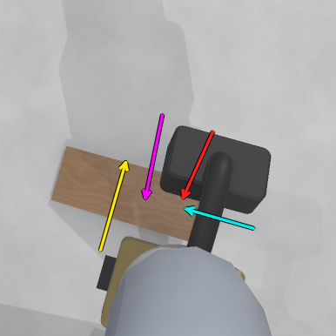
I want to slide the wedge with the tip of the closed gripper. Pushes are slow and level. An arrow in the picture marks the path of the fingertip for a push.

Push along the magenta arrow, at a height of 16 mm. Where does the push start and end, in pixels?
From (162, 115) to (145, 197)

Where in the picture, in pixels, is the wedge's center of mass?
(144, 197)

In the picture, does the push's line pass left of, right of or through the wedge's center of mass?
Through it

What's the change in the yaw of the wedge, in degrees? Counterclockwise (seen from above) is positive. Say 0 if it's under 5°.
0
